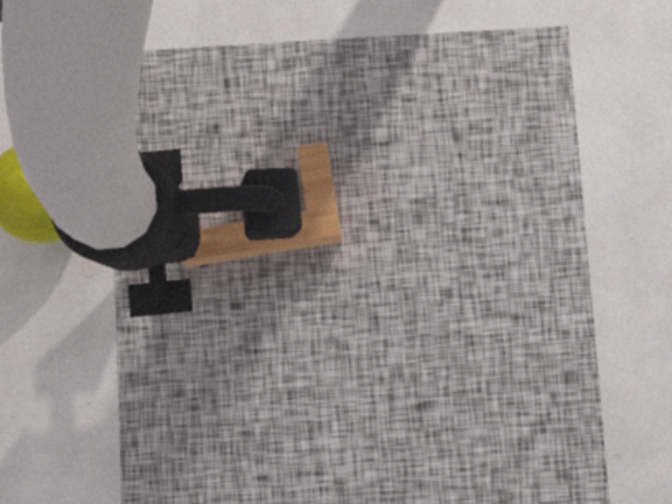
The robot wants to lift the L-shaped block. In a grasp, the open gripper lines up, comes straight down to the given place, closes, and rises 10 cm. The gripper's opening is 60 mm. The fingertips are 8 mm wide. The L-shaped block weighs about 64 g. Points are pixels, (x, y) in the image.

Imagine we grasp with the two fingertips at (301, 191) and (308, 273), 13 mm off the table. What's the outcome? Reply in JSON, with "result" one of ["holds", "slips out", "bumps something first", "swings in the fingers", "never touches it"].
{"result": "bumps something first"}
